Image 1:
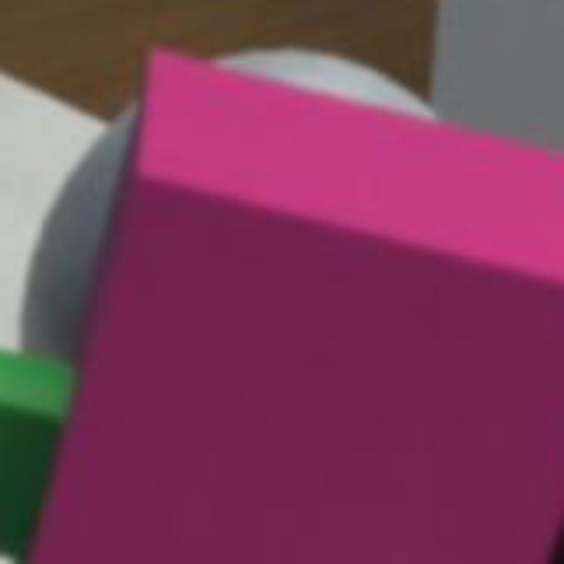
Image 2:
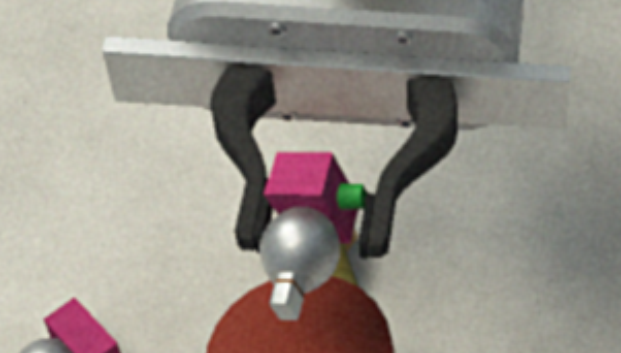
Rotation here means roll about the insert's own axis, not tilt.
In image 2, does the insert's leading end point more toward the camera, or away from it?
toward
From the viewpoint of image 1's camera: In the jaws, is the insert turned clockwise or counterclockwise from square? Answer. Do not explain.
clockwise
